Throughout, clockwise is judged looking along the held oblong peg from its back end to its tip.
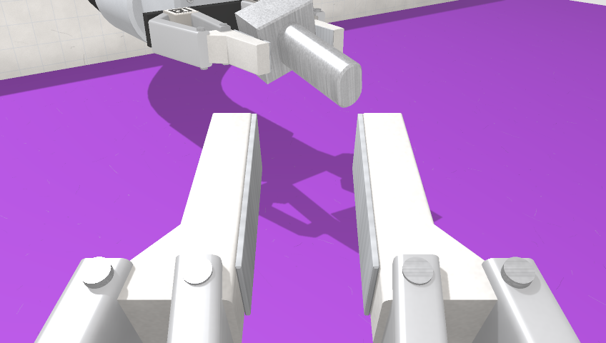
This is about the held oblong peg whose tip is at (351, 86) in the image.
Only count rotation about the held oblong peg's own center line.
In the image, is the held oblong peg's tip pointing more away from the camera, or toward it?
toward

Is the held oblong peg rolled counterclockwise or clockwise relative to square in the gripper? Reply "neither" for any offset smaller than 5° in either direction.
clockwise

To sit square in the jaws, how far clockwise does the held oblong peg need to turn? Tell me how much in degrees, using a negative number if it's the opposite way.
-17.8
